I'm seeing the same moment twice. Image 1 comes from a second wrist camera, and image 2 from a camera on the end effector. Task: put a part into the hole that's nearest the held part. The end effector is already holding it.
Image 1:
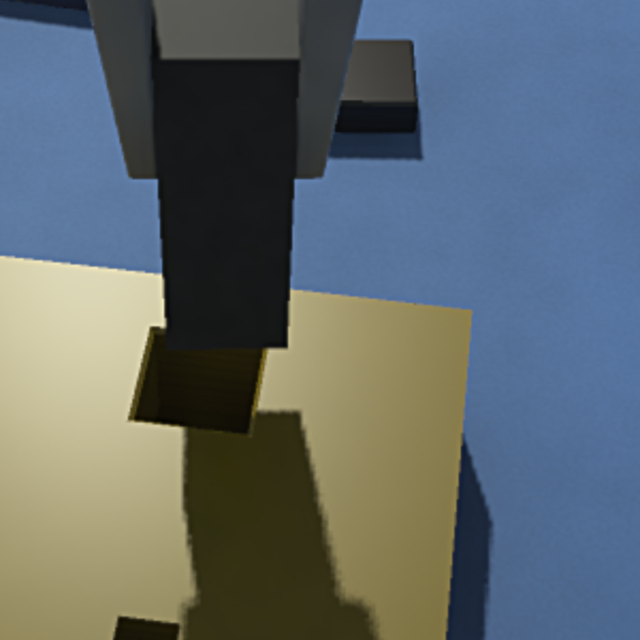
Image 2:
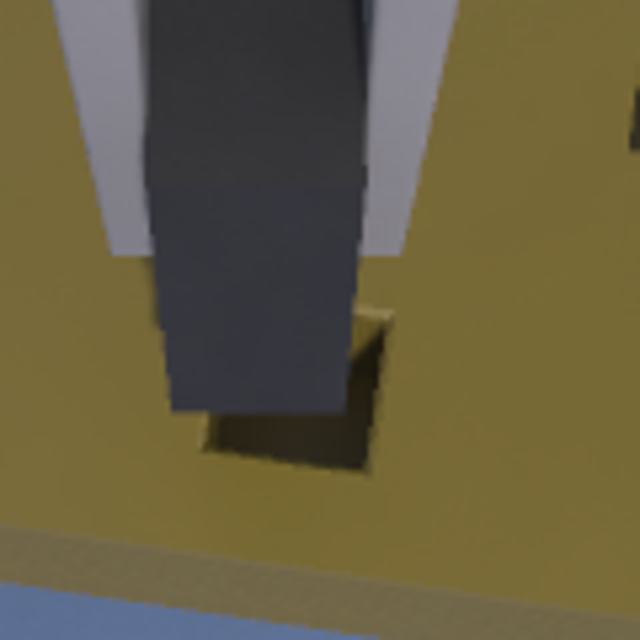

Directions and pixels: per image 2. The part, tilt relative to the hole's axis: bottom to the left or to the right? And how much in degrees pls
0°
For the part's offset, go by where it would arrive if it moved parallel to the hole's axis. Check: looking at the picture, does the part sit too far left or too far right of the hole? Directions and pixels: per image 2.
Too far left
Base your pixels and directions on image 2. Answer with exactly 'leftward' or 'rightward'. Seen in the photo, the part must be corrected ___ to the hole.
rightward
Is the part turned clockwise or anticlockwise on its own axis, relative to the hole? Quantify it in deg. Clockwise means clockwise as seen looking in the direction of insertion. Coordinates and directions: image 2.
9° anticlockwise
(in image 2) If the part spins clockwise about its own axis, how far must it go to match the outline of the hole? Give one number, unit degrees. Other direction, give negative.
9
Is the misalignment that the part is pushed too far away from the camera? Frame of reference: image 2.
No
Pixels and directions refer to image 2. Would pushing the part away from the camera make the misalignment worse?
No
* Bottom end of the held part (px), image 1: (226, 303)
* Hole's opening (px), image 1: (200, 379)
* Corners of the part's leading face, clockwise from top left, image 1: (168, 260), (284, 259), (287, 348), (166, 349)
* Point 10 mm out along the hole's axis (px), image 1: (198, 330)
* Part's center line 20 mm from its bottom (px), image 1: (226, 188)
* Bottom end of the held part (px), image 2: (257, 331)
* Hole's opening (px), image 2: (296, 380)
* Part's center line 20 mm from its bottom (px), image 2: (256, 237)
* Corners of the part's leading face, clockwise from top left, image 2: (171, 252), (341, 251), (344, 412), (170, 413)
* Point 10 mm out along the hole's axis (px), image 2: (298, 340)
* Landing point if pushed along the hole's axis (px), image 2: (257, 388)
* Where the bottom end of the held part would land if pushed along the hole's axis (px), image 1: (227, 374)
